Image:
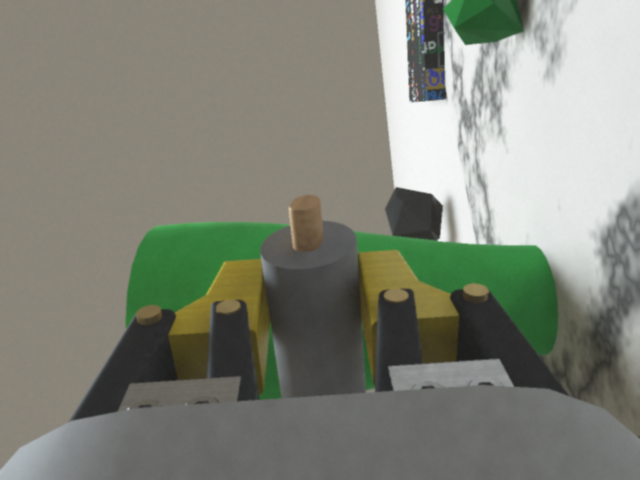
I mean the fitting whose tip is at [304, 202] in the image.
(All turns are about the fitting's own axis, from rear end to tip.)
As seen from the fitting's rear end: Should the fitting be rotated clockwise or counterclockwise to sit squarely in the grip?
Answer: Clockwise
